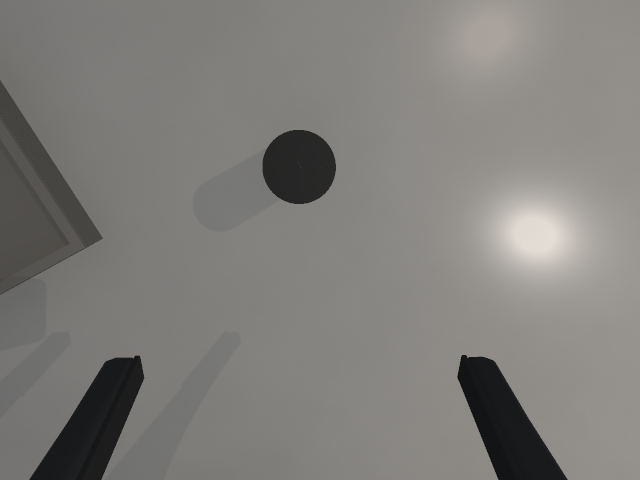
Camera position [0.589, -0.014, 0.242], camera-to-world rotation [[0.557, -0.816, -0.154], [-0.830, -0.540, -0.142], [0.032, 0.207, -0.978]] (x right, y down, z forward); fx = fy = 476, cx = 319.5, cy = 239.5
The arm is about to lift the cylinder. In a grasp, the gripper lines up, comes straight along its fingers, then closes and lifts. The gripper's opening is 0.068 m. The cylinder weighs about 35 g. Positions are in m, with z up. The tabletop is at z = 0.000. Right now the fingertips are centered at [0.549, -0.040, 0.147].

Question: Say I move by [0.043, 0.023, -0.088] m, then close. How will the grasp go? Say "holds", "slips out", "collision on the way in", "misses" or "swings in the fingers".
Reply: holds

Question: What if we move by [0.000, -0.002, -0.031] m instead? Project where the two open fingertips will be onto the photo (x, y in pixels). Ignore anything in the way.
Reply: [185, 316] and [428, 317]

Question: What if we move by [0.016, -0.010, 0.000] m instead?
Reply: [223, 329] and [541, 329]

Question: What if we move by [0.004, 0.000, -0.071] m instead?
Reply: [213, 265] and [403, 266]

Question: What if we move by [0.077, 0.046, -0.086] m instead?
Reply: [218, 15] and [410, 20]

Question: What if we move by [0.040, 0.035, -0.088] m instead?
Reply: [192, 125] and [375, 128]
